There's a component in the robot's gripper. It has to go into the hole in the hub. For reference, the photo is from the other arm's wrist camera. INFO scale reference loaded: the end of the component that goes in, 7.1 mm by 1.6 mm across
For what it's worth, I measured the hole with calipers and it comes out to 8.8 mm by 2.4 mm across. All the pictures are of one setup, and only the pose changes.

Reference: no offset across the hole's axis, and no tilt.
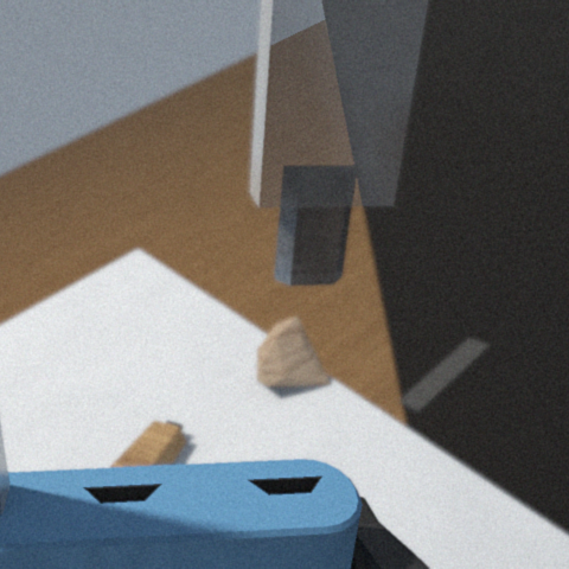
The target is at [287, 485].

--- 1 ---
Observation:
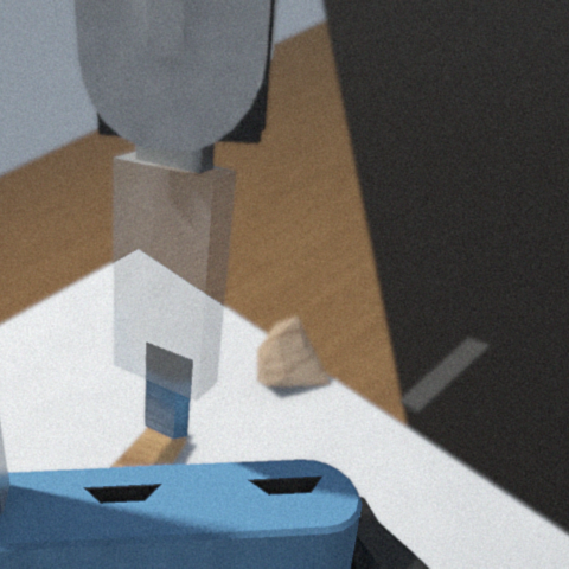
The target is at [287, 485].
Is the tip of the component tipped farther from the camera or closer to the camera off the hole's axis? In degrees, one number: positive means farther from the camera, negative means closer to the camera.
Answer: 0
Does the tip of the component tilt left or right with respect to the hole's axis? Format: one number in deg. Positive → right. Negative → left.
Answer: -2
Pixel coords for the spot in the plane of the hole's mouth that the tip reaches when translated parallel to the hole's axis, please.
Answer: [162, 439]

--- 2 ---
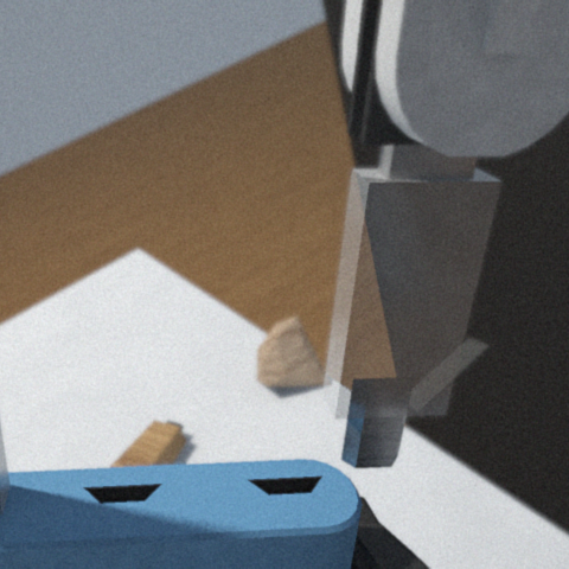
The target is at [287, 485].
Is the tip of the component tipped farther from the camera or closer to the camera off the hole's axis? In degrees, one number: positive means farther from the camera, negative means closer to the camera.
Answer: 0
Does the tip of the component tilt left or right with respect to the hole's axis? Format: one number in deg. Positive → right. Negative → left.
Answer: 0
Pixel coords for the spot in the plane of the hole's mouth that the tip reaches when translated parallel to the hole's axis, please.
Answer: [368, 481]

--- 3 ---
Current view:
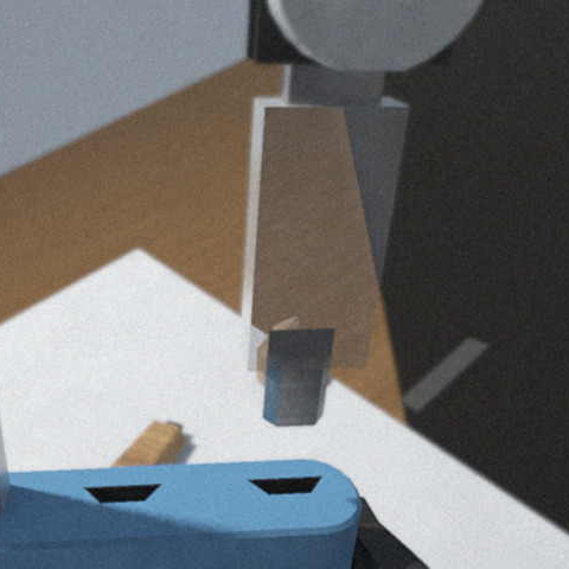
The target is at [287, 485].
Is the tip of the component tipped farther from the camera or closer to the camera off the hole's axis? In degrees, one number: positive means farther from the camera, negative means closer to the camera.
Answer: 0
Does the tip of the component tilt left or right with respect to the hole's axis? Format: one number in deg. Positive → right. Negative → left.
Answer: 0
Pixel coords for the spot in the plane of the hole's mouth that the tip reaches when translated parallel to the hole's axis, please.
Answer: [287, 485]

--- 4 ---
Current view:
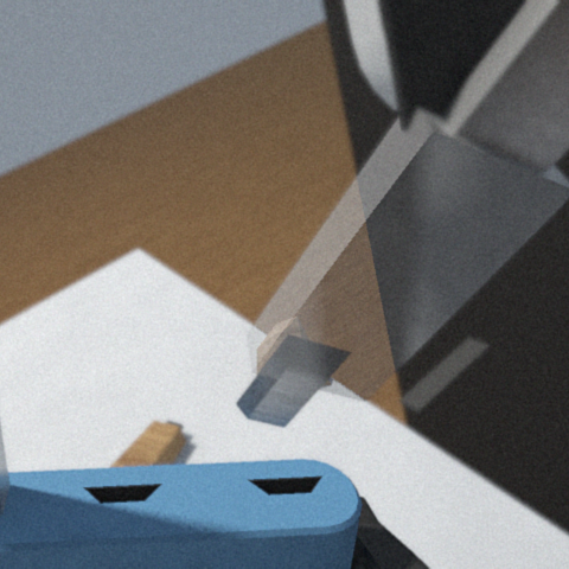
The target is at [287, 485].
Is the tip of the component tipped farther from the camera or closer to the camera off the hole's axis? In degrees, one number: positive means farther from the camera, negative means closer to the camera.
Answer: 11
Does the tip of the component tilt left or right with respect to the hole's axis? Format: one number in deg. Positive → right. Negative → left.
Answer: -25
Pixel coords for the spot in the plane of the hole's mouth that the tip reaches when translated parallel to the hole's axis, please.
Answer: [257, 503]

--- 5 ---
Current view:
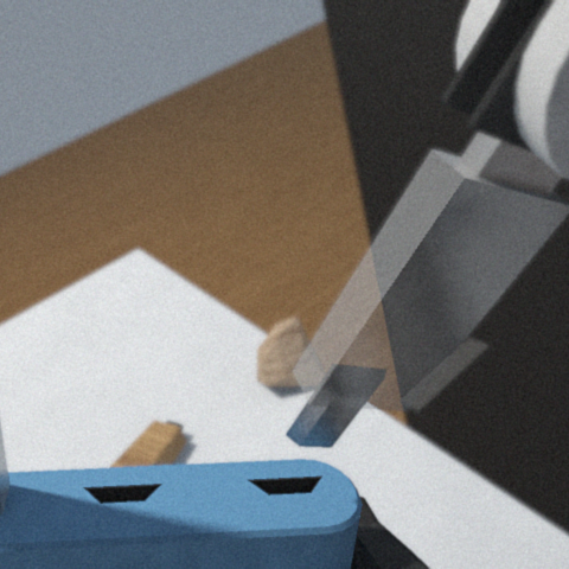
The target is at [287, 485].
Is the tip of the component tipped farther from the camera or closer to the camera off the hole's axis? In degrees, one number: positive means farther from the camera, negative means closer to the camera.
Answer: 4
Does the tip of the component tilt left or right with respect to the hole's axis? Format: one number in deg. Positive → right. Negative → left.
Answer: -21
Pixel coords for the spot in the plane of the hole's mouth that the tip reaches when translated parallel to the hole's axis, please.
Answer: [307, 486]

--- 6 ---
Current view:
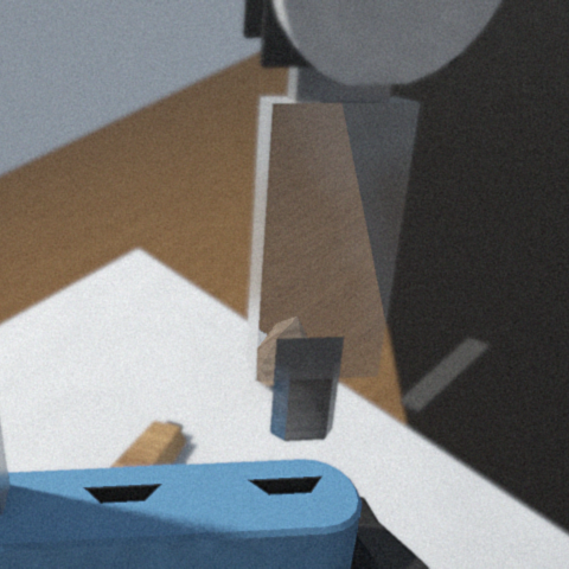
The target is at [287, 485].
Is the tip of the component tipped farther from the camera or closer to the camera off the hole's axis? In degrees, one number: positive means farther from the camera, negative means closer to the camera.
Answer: -3
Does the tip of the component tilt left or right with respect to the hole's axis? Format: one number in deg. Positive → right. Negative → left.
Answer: 1
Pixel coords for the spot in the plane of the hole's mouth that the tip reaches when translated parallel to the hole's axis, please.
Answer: [294, 504]

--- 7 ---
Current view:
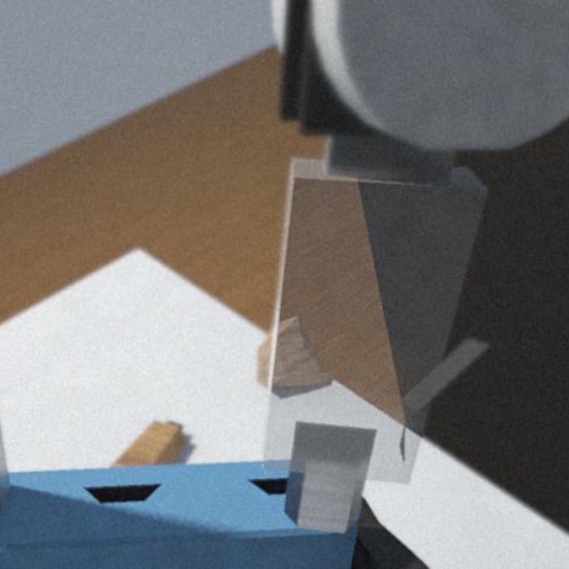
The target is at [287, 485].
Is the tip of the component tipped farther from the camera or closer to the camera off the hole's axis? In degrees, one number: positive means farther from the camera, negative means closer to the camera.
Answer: 2
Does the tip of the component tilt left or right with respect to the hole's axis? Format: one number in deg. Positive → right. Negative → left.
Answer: -1
